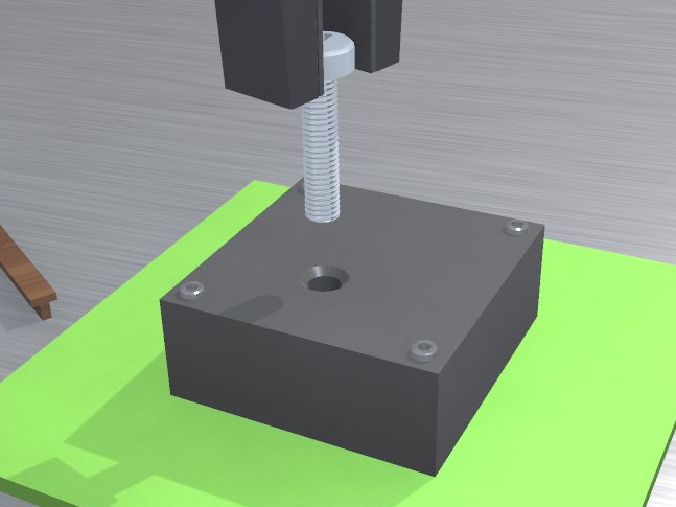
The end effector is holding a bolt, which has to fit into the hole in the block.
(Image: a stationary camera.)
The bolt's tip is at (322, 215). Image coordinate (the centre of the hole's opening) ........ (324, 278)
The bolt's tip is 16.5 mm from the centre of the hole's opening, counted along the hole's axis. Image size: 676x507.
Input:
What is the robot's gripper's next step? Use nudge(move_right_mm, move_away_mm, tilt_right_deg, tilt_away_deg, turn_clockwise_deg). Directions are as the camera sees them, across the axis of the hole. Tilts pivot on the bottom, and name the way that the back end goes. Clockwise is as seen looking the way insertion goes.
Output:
nudge(-0.1, 0.1, 0, 0, 0)
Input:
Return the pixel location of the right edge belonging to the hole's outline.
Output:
(341, 277)
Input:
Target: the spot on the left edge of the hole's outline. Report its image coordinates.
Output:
(306, 278)
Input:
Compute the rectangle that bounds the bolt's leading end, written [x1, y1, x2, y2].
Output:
[305, 207, 339, 223]
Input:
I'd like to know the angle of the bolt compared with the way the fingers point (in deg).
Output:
0°
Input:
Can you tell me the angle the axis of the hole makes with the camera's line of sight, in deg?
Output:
59°
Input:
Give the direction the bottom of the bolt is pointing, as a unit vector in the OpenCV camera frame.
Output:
[0.04, 0.86, 0.51]
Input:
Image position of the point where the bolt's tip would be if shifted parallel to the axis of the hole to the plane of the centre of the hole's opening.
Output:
(324, 278)
